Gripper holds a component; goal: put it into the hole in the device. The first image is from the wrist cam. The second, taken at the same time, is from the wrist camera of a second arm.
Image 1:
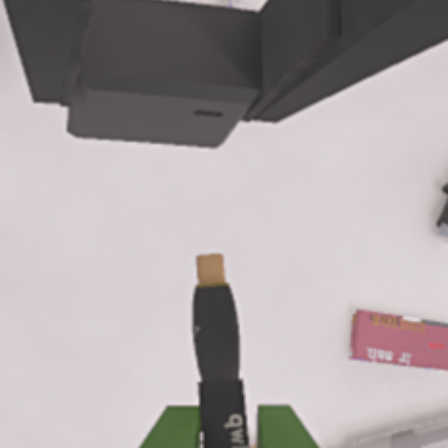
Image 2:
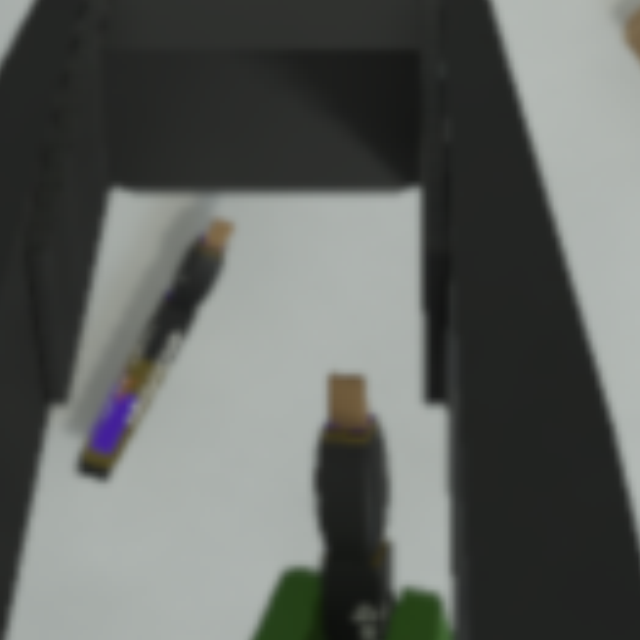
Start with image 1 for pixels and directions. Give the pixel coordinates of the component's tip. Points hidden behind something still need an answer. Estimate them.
[209, 255]
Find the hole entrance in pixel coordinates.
[208, 113]
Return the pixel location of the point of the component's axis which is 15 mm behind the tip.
[217, 353]
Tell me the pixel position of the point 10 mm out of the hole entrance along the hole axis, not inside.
[208, 173]
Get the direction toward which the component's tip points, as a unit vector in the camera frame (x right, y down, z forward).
[-0.09, -0.95, 0.30]
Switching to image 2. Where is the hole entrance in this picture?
[346, 165]
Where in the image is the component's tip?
[346, 377]
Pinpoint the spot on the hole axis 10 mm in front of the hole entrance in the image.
[347, 254]
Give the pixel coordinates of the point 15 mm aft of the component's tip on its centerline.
[353, 510]
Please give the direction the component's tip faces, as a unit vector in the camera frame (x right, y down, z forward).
[-0.04, -0.96, -0.29]
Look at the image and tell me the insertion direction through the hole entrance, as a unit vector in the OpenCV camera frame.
[0.00, -0.89, -0.45]
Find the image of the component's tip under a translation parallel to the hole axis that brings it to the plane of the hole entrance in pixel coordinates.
[343, 174]
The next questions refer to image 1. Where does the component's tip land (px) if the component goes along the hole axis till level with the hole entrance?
[209, 109]
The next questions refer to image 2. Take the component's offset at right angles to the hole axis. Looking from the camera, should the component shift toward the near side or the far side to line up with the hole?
Far side
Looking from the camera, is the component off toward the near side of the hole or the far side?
Near side
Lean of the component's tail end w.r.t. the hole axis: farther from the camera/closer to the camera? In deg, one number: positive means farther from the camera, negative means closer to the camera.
-10
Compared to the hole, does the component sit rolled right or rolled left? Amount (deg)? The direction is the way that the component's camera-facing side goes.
Can't tell exactly from this view: probably between 47° left and 9° left. A closer look or another angle would help.
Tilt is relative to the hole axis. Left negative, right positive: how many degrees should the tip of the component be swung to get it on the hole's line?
2°
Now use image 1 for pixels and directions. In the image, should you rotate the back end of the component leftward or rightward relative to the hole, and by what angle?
Leftward, 5°
